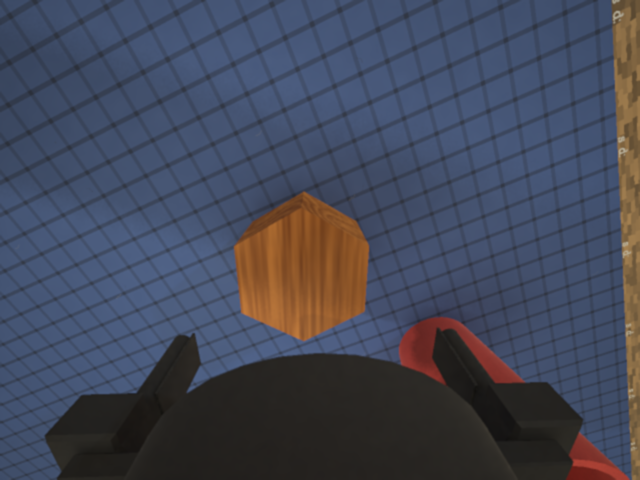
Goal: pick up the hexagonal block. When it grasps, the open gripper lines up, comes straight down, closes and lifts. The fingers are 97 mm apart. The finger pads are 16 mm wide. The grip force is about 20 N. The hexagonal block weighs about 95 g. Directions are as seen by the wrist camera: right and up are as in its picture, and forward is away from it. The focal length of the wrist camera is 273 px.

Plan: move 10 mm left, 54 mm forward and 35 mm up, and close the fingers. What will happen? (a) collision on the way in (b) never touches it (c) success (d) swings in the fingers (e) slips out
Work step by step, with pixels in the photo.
Open fingertips: [221, 254] and [380, 251]
Their height above the table: 12 mm
Way in: clear.
The fingers overlap it by 31 mm from their tips.
Width at the pads: 64 mm
Once gripped, the pads press on it head-on.
Weight: about 95 g
Center of mass: [303, 262], 3 mm horizontally from the middle of where it's gripped
The pads can hold that.
Answer: c
